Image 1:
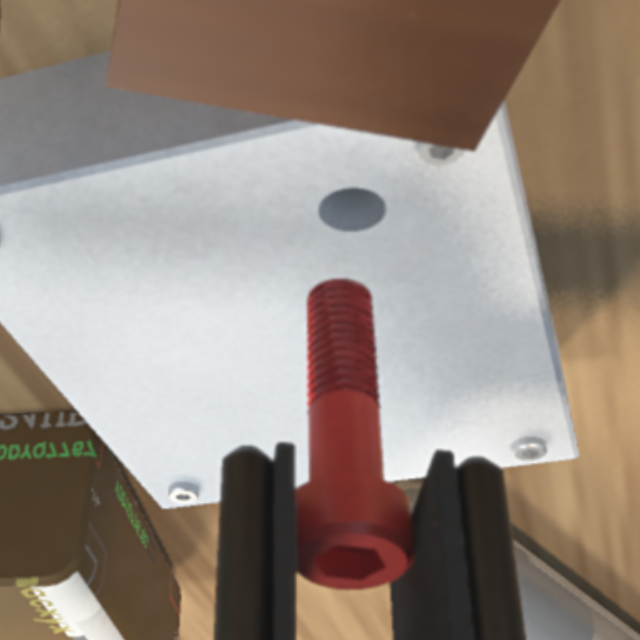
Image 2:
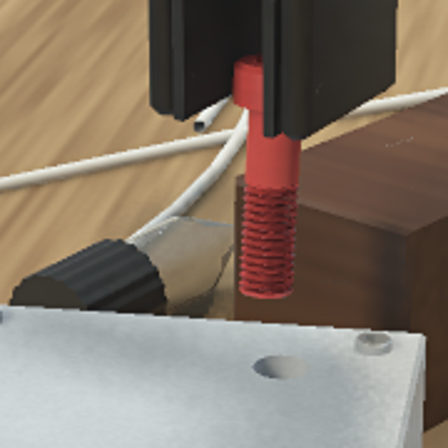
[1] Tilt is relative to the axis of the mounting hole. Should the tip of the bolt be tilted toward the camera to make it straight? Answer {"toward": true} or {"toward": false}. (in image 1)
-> {"toward": true}
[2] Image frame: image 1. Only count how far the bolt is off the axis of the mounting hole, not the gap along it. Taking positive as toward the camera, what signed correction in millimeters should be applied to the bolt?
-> +1.1 mm
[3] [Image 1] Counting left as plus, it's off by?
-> 1.5 mm
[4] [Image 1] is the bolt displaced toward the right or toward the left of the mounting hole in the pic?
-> toward the left
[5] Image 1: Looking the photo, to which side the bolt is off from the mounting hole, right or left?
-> Left
